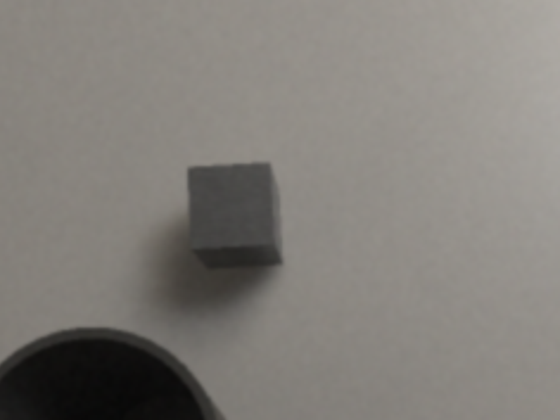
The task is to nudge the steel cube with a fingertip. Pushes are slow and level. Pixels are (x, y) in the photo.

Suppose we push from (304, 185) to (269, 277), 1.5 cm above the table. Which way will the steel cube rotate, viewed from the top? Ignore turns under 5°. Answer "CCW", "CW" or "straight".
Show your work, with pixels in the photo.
In the photo, it goes mostly down.
The center of mass is at (237, 218).
The push's line passes right of the center of mass.
Pushing down, right of the center of mass, turns it clockwise.
Answer: CW
